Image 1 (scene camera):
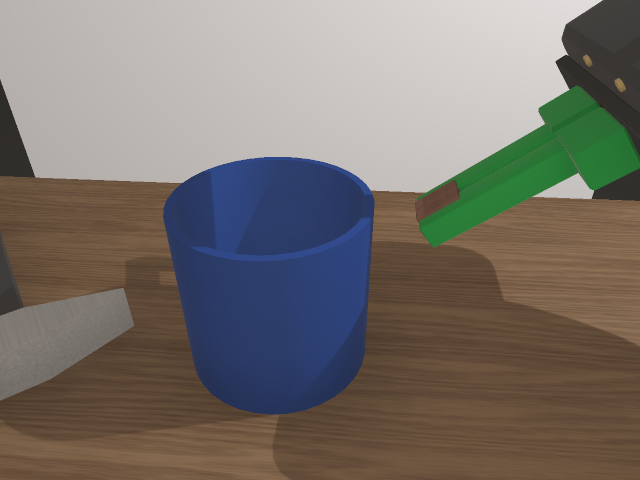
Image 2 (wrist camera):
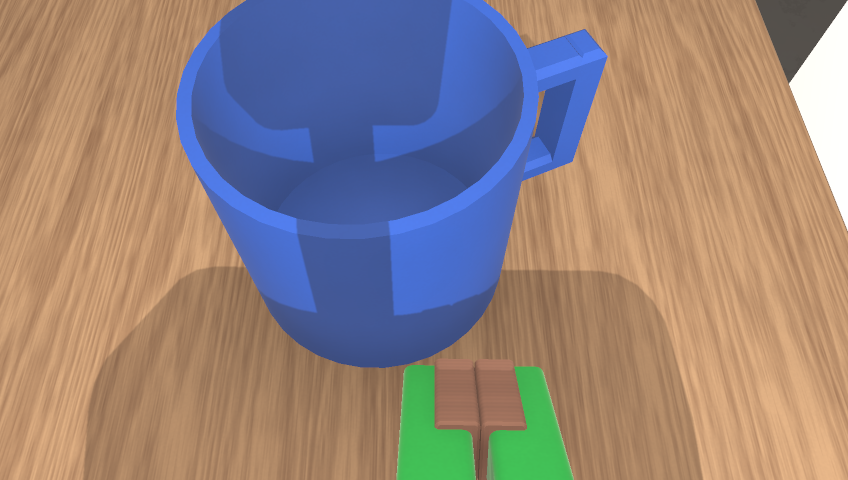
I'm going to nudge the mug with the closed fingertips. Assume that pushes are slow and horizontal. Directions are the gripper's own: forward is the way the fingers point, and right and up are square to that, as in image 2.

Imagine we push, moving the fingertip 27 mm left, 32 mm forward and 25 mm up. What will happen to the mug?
It slides, and turns clockwise by about 15° (seen from above).

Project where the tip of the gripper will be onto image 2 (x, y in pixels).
[362, 227]

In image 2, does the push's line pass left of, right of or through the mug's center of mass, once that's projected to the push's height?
Left of it
